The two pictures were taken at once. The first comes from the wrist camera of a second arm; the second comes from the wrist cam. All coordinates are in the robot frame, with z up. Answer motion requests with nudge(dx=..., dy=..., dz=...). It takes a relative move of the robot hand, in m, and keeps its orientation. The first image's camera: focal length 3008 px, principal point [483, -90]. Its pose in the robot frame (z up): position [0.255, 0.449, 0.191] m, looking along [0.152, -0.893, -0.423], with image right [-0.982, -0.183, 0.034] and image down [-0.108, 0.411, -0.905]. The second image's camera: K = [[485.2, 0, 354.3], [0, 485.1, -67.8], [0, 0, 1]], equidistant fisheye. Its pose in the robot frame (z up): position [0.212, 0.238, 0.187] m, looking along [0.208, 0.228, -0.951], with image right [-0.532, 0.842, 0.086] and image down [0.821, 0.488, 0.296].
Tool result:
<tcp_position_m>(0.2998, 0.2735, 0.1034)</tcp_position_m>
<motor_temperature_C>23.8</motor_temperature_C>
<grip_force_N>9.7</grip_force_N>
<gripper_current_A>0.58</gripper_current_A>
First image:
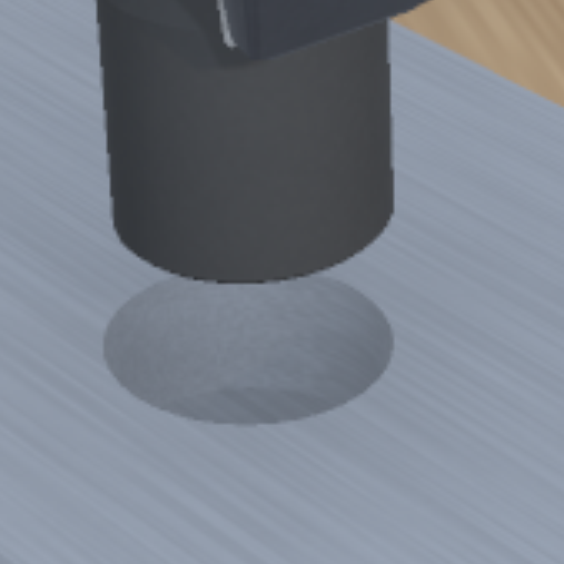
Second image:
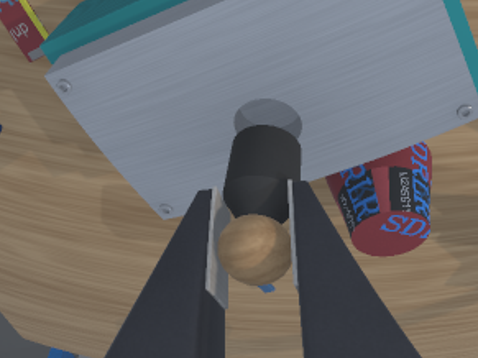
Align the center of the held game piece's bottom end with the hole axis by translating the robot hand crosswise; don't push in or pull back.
nudge(dx=0.0004, dy=-0.0002, dz=0.0000)
